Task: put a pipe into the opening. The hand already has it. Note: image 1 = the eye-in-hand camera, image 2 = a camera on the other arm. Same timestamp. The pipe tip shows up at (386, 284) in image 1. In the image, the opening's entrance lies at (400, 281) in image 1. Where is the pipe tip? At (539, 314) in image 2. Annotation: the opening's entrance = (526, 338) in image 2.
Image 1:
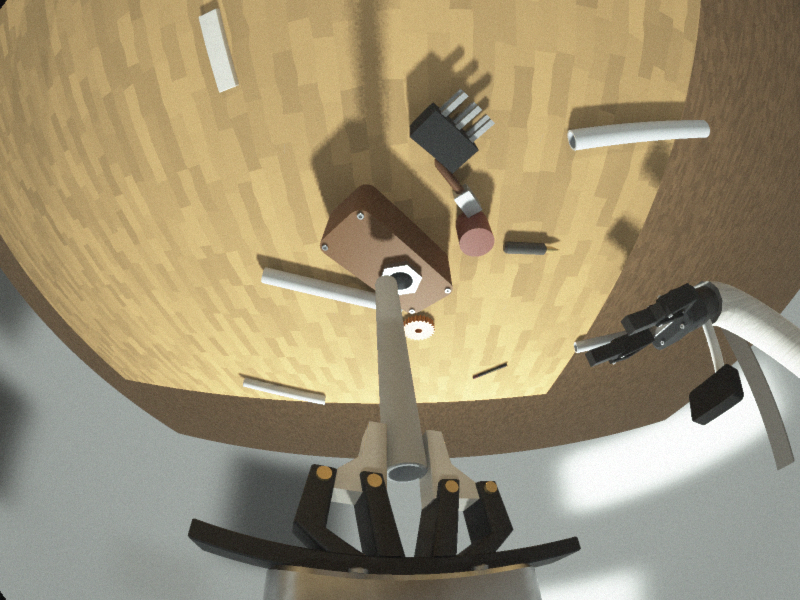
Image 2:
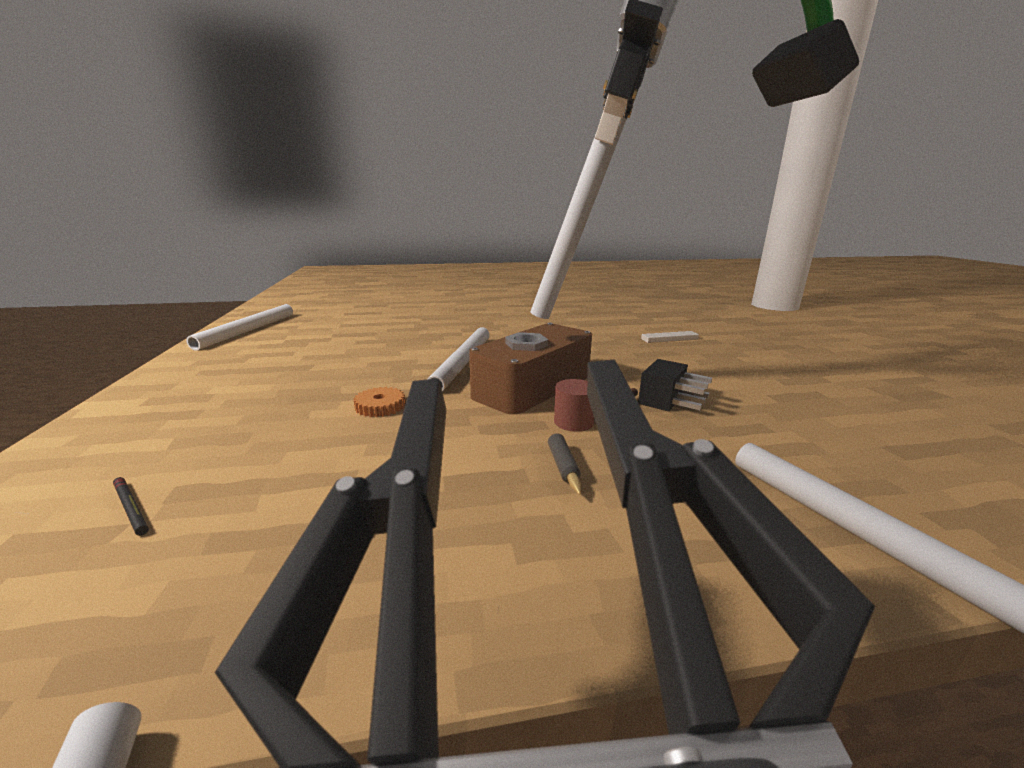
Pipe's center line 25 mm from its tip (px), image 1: (387, 303)
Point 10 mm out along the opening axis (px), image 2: (526, 325)
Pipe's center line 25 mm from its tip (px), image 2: (551, 284)
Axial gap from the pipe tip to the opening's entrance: 15 mm
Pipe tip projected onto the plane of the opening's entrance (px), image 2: (539, 334)
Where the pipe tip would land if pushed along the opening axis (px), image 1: (387, 269)

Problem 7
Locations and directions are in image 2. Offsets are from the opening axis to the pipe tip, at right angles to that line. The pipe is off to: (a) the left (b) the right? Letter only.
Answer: b

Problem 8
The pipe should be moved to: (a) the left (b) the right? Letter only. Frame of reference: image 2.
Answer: a

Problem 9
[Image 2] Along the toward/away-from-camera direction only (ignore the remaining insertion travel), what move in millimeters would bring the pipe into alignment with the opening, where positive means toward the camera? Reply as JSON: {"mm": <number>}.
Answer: {"mm": 11}

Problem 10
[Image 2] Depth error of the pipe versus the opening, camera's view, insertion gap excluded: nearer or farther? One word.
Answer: farther

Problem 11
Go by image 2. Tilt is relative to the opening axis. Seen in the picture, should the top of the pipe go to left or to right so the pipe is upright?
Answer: left

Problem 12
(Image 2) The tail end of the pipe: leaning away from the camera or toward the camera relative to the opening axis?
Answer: Toward

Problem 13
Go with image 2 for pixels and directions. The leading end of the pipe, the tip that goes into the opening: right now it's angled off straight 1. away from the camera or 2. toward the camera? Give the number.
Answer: 1

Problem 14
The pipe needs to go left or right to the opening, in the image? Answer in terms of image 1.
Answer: Right

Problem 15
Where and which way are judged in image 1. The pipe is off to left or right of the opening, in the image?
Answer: Left
